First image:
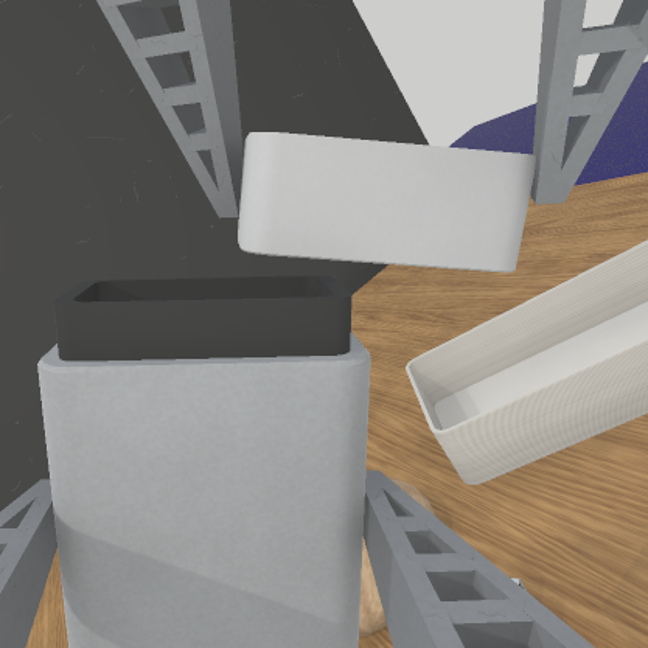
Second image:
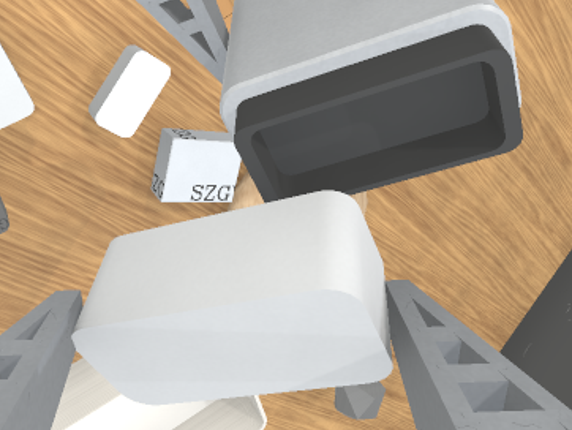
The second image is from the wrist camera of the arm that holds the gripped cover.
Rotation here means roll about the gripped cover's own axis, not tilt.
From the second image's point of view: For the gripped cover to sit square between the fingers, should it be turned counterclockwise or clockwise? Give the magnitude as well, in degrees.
22° clockwise

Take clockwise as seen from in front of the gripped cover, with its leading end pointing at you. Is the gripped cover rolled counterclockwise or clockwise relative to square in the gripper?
Clockwise

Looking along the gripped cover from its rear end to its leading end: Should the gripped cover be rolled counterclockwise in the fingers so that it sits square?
No
